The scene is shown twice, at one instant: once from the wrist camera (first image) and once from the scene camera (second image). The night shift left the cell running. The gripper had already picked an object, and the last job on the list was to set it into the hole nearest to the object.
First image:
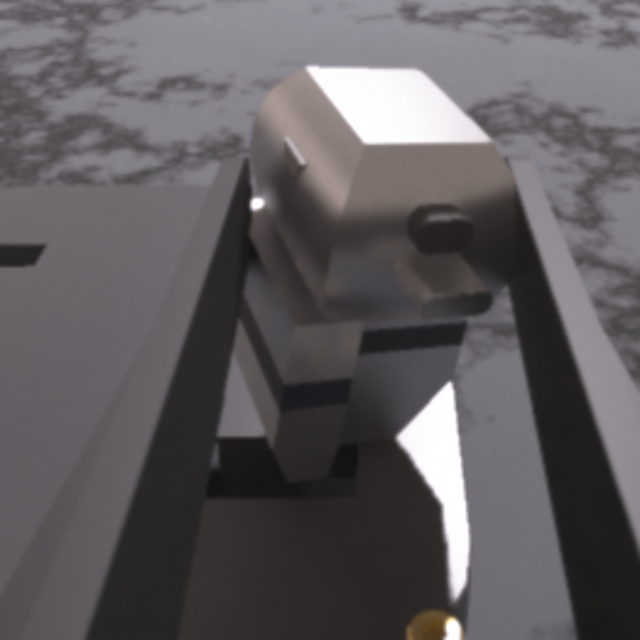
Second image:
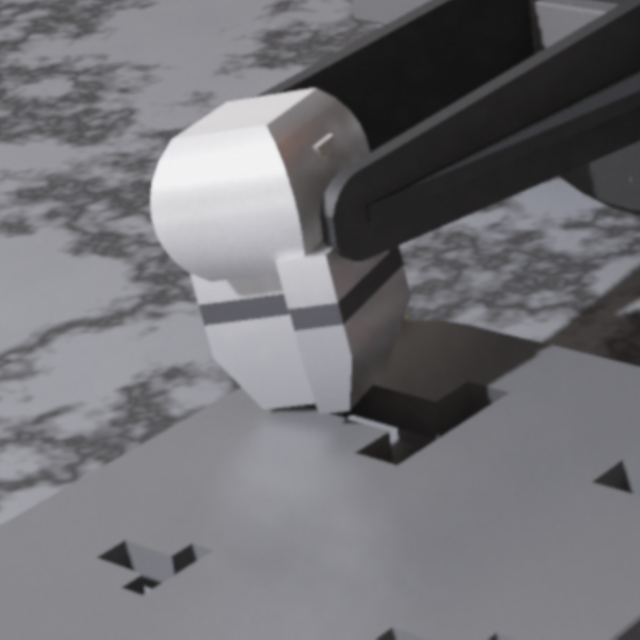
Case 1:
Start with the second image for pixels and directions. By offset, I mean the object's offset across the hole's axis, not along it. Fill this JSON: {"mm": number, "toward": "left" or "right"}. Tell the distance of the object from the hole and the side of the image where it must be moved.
{"mm": 11.3, "toward": "right"}
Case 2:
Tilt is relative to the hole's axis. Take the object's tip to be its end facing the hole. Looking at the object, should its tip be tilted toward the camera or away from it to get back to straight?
away
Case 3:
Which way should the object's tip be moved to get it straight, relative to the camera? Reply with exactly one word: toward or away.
away
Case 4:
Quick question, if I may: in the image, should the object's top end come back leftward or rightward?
It should come back 7.2° rightward.
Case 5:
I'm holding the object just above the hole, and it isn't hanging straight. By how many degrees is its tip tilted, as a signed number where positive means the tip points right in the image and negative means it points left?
7.2°
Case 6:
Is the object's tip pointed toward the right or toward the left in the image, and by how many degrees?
Toward the right, 7.2°
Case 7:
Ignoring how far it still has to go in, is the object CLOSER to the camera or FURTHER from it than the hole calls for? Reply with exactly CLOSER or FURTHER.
FURTHER
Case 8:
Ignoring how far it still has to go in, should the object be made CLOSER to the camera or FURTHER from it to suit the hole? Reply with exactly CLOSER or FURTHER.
CLOSER
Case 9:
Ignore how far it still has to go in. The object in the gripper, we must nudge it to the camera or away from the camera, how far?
To the camera, 4.1 mm.
